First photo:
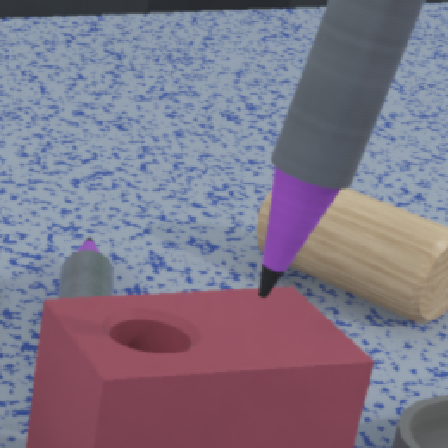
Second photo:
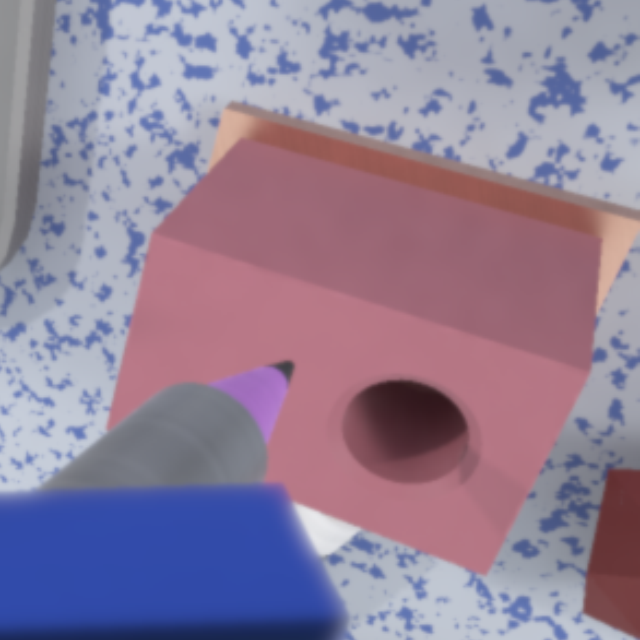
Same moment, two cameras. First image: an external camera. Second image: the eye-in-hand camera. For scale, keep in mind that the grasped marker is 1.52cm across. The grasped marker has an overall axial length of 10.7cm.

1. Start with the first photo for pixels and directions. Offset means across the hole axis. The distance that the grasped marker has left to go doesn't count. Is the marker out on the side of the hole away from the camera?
No
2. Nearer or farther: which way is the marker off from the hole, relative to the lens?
Nearer
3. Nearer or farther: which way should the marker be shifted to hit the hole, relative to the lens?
Farther
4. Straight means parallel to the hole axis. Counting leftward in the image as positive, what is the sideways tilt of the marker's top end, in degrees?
-9.0°
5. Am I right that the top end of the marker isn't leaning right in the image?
No
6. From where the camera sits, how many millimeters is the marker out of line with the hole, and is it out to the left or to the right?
20 mm, to the right
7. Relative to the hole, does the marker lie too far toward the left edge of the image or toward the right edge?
It lies too far toward the right edge.
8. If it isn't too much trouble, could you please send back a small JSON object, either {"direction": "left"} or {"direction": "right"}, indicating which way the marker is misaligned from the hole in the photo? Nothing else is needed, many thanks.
{"direction": "right"}
